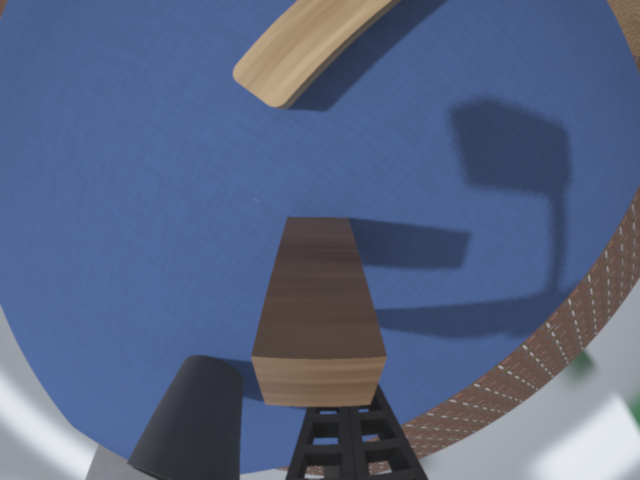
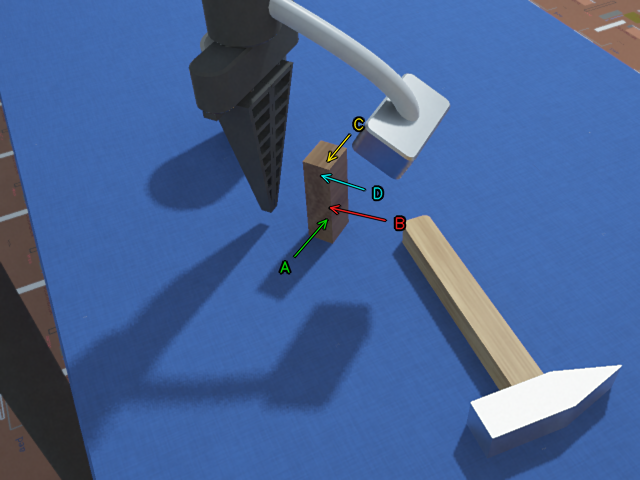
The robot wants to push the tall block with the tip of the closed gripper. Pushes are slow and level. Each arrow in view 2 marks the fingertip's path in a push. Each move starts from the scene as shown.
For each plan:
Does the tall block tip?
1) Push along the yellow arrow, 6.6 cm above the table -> Yes
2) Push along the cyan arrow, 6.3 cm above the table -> Yes
